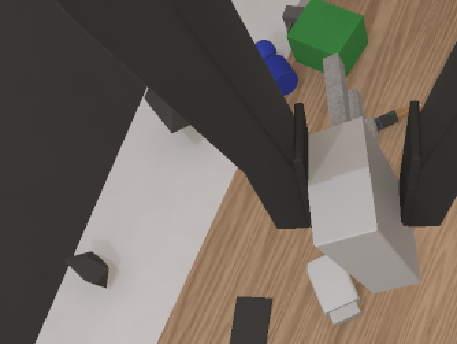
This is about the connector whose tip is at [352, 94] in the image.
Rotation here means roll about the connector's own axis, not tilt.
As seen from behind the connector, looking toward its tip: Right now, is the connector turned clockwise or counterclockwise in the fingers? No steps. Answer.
counterclockwise
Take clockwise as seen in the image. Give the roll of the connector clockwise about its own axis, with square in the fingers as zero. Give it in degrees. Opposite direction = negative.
-19.4
